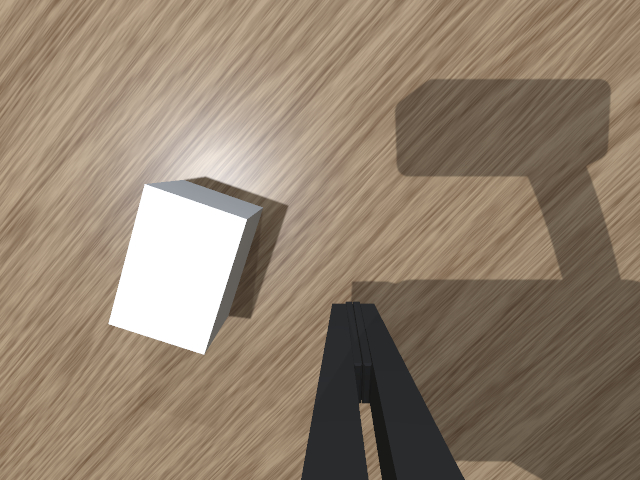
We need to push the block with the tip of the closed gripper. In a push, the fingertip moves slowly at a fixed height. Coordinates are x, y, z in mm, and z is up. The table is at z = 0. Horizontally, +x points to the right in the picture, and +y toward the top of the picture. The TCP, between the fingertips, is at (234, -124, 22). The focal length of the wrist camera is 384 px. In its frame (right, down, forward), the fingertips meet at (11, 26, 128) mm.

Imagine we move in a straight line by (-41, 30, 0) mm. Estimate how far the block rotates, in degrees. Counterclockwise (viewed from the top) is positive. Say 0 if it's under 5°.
28
